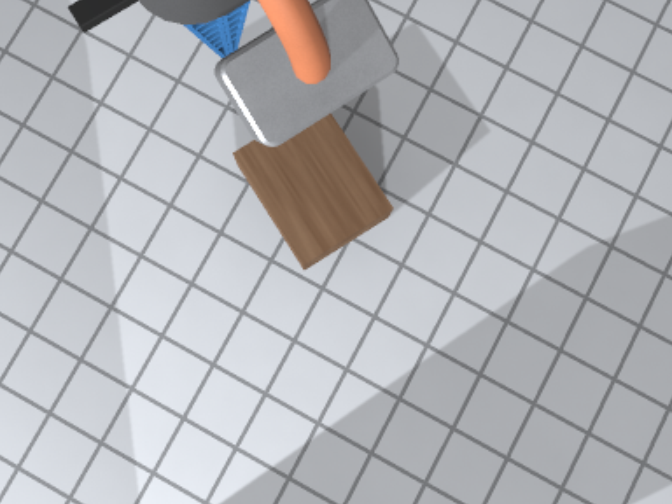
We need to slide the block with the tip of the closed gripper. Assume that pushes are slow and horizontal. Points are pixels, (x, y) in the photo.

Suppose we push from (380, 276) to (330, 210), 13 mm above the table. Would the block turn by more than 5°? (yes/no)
no
